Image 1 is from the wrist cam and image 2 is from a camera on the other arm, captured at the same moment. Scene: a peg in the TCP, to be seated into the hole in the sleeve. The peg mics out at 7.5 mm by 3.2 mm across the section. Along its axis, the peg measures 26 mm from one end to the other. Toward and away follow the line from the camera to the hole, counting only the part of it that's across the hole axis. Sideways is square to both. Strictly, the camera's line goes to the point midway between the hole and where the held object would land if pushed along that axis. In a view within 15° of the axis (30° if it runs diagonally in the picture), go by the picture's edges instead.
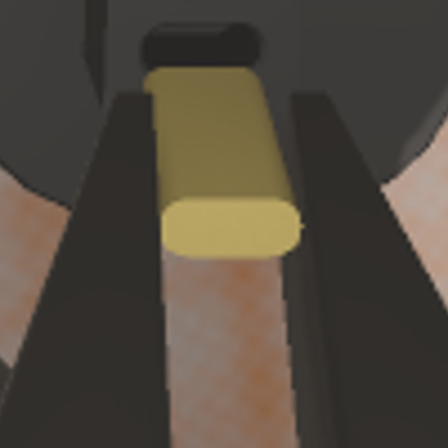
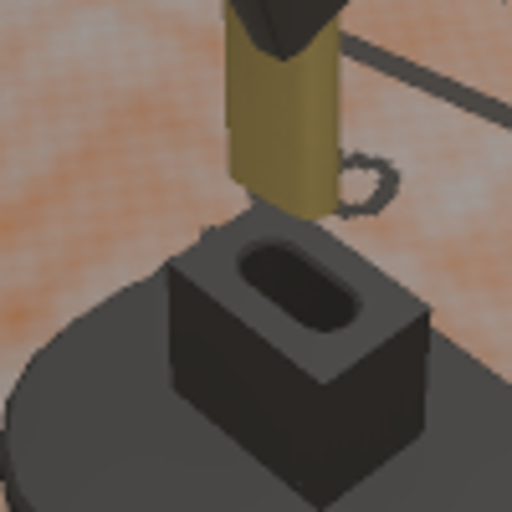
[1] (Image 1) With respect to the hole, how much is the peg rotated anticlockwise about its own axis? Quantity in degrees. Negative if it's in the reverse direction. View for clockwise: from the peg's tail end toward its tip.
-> 1

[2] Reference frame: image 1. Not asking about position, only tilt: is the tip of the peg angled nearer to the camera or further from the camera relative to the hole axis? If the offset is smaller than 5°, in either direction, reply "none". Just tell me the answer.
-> Further

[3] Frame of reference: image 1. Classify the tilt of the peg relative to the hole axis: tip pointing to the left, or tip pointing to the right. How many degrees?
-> Right, 4°

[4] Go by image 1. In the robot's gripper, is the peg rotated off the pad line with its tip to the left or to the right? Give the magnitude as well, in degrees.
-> 0°
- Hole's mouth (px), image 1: (202, 52)
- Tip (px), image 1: (202, 90)
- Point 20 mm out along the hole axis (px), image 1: (260, 172)
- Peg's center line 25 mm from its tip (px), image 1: (228, 222)
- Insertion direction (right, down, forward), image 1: [-0.11, -0.32, 0.94]
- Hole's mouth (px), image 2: (297, 283)
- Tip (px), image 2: (283, 186)
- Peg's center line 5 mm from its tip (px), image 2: (282, 110)
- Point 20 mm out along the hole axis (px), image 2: (302, 9)
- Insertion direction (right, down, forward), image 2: [0.00, 0.79, 0.61]
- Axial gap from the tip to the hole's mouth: 6.8 mm
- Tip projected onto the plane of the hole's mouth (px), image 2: (282, 273)
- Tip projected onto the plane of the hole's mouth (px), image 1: (184, 53)

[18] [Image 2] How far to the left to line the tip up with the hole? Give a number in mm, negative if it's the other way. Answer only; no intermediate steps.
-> -0.9
